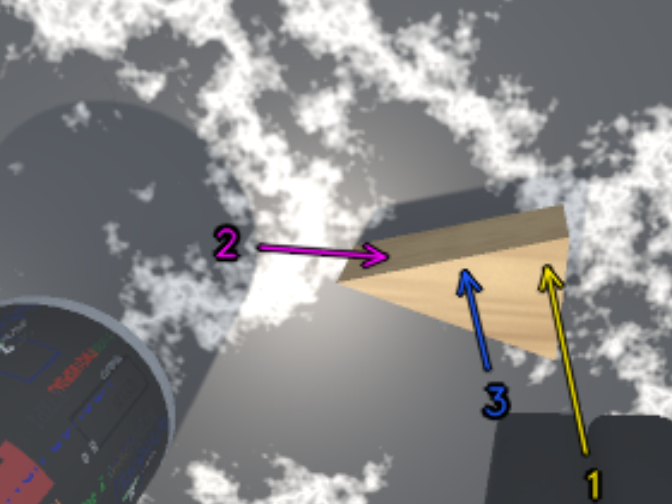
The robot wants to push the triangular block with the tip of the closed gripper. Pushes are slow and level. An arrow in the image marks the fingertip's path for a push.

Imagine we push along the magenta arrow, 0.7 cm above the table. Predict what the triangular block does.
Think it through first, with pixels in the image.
The push goes from (260, 247) to (384, 257).
In the image, it goes mostly right.
The center of mass is at (488, 274). Projected to the push's height, it's at (489, 265).
The push's line passes through the center of mass.
Pushing right, through the center of mass, slides it with almost no turn.
Answer: It slides along with almost no turn.
